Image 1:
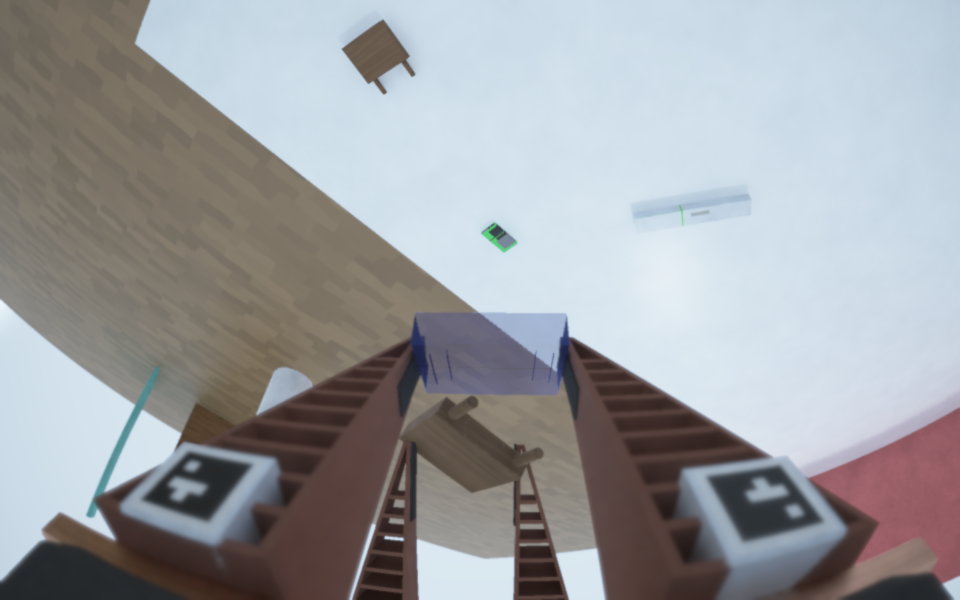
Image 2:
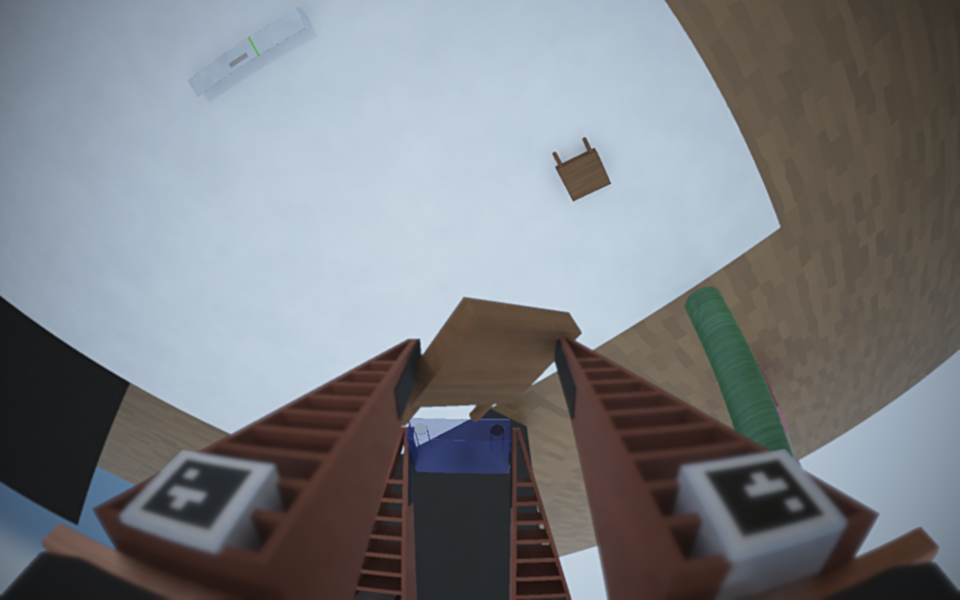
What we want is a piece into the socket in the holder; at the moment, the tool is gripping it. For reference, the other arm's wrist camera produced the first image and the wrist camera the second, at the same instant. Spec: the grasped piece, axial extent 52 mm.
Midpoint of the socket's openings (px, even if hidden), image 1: [492, 380]
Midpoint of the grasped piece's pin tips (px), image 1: [507, 427]
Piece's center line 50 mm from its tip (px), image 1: [442, 458]
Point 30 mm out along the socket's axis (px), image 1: [493, 419]
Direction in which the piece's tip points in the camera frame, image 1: [0.50, -0.49, -0.72]
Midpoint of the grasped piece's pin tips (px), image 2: [439, 419]
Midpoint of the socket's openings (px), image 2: [458, 429]
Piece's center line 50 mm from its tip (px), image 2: [524, 321]
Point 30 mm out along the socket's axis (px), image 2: [452, 378]
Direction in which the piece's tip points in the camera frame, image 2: [-0.51, 0.69, 0.52]
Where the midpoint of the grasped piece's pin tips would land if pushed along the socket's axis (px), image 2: [444, 446]
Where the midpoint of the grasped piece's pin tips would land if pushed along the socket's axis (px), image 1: [508, 404]
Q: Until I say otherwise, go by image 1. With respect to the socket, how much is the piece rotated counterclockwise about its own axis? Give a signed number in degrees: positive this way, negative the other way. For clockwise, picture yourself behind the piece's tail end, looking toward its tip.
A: +26
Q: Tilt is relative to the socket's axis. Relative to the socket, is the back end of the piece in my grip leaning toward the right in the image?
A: No
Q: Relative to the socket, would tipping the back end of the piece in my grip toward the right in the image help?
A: Yes
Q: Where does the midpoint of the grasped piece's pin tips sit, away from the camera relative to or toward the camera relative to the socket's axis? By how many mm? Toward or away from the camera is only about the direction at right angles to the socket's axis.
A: Toward, 8.1 mm
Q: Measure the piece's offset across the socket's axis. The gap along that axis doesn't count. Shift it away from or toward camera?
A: Away
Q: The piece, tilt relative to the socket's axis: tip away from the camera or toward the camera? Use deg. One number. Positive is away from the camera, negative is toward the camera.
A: -4
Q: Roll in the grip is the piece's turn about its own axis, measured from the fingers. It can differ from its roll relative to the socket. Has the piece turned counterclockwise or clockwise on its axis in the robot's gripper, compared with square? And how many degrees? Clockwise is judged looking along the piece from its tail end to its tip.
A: Counterclockwise, 27 degrees
